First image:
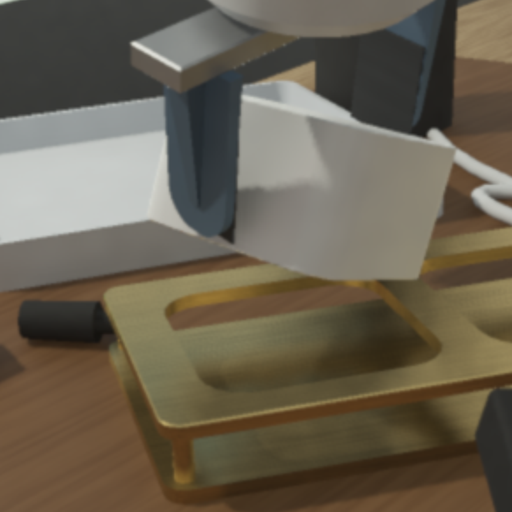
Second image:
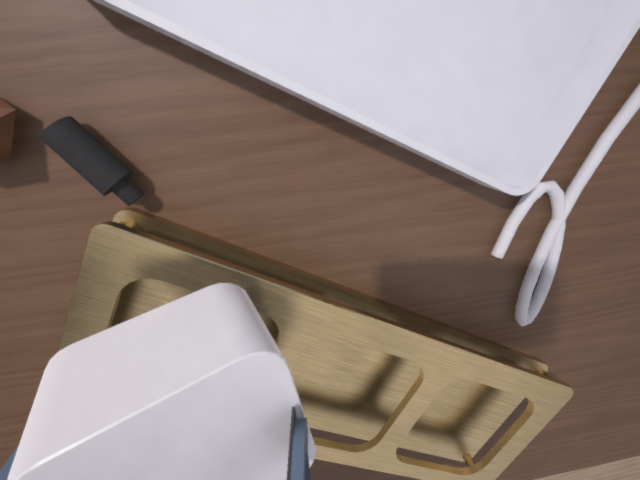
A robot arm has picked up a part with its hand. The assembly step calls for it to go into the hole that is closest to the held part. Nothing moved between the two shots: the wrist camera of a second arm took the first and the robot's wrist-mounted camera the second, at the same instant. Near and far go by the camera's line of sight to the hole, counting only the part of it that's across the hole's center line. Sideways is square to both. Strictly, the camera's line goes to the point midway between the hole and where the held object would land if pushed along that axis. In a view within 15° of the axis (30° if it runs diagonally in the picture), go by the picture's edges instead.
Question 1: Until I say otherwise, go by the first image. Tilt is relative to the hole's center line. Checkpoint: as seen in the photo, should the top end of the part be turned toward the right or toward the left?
left

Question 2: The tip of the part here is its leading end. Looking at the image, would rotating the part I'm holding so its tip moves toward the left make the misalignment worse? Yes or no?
Yes

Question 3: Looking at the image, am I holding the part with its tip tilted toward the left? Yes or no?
Yes

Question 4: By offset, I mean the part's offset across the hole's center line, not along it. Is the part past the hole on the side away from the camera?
Yes

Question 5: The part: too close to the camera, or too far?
Too far

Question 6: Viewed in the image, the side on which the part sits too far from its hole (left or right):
Left

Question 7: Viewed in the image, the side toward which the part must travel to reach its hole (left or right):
Right

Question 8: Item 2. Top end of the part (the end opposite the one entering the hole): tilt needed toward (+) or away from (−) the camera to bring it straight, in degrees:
13°

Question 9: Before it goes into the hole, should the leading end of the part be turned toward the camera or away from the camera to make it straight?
away

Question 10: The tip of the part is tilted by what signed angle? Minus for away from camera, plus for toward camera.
+13°
